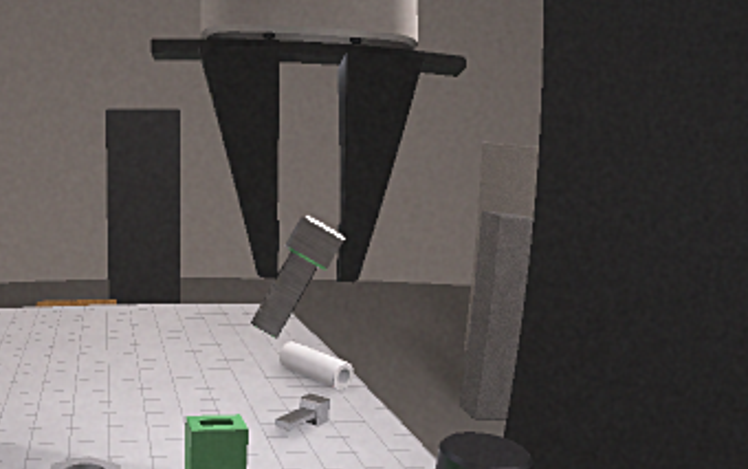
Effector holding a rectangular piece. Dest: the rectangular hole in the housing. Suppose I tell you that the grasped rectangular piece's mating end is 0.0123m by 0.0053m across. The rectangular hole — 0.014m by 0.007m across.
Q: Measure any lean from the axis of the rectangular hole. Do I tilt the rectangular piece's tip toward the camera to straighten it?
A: No.

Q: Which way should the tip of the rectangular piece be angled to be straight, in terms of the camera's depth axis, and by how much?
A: Away from the camera, 6.9°

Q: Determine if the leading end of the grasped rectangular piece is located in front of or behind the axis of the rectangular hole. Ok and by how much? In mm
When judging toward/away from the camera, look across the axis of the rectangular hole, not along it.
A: Hard to tell from this view: somewhere between 6 mm in front and 6 mm behind. I'd look again from closer, or from another side.

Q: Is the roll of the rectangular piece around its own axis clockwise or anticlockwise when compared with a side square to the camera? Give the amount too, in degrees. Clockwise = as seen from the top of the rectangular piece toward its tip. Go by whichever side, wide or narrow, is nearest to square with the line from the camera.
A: Can't tell exactly from this view: somewhere between 9.0° clockwise and 25.0° anticlockwise. A closer look or another angle would help.

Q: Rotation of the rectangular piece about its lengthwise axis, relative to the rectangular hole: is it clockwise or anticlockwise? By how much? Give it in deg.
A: Can't tell exactly from this view: somewhere between 39.0° clockwise and 5.0° clockwise. I'd look again from closer, or from another side.

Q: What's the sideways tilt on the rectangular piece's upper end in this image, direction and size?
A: Right, 27.1°

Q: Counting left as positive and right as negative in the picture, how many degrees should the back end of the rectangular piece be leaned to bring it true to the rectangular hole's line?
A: 27.1°

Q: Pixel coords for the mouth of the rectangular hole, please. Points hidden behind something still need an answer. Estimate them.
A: (216, 422)

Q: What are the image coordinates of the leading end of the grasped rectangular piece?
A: (263, 330)

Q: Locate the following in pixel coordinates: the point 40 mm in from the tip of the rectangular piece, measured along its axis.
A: (312, 244)

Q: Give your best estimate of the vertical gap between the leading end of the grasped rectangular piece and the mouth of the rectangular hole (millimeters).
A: 39 mm

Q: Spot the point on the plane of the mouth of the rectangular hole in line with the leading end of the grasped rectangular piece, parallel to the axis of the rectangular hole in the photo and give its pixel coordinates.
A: (259, 421)

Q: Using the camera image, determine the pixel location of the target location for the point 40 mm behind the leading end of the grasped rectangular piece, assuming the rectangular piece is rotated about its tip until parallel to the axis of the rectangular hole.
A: (267, 232)
